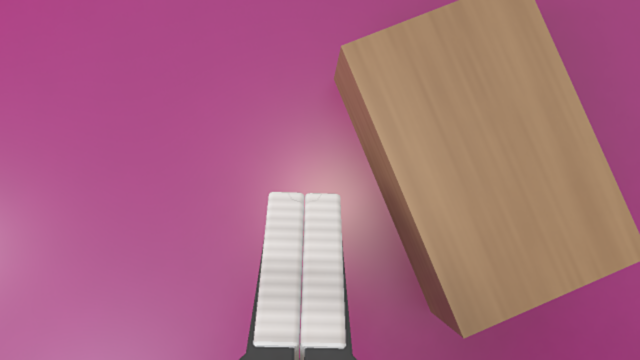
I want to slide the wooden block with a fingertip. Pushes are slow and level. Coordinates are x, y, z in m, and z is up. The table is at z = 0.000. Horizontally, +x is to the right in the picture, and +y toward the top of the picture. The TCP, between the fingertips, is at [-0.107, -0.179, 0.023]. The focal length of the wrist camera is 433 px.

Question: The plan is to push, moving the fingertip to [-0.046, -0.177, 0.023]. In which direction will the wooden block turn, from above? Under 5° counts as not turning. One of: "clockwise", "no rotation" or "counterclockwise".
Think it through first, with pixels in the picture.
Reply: The push goes from [304, 216] to [513, 206].
In the picture, it goes mostly right.
The center of mass is at [473, 157]. Projected to the push's height, it's at [484, 154].
The push's line passes below the center of mass.
Pushing right, below the center of mass, turns it counterclockwise.
Answer: counterclockwise

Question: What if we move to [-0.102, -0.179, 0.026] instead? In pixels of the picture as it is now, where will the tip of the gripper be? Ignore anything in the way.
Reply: [321, 216]
